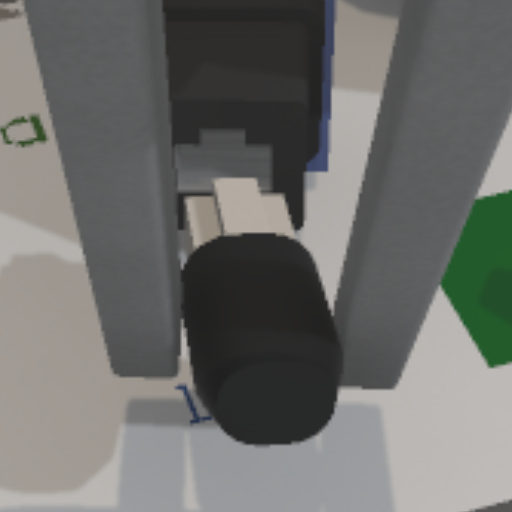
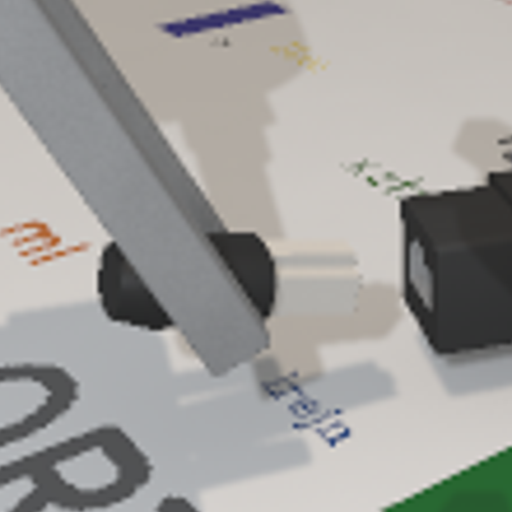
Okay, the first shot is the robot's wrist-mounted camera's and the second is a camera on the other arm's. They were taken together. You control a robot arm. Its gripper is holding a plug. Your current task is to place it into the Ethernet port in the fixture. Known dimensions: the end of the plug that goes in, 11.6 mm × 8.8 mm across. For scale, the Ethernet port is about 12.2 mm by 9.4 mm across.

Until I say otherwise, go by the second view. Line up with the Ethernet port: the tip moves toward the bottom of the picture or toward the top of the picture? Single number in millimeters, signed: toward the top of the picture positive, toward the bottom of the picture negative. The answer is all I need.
-2

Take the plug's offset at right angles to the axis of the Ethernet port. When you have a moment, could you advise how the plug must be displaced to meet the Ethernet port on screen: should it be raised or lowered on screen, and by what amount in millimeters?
Lowered, 2 mm

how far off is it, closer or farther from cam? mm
closer, 3 mm

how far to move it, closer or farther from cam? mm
farther, 3 mm

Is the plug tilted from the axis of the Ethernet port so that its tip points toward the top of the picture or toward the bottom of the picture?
down

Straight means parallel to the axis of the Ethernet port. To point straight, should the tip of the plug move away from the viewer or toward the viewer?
toward

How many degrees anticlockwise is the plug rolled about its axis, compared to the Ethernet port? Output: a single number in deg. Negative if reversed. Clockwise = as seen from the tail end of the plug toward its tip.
-3

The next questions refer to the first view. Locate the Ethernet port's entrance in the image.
(223, 168)

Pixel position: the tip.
(233, 220)

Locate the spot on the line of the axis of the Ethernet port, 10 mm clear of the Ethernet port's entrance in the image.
(219, 221)

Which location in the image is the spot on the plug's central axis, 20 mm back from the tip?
(253, 306)

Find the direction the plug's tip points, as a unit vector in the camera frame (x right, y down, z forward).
[-0.10, -0.66, 0.74]

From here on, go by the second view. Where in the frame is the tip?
(345, 276)

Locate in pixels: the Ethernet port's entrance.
(419, 274)

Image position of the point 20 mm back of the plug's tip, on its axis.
(228, 279)

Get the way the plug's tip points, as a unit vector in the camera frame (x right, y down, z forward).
[0.88, 0.06, 0.46]

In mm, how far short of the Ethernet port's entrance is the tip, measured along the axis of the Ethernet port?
13 mm

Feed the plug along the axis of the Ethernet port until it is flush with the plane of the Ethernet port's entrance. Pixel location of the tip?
(422, 264)

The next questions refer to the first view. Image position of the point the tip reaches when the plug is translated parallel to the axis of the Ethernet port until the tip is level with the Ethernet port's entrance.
(237, 150)

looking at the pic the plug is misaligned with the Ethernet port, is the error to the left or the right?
to the right

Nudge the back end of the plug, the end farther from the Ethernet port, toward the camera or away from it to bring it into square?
Away from it

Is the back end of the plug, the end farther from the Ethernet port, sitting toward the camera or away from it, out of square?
Toward the camera
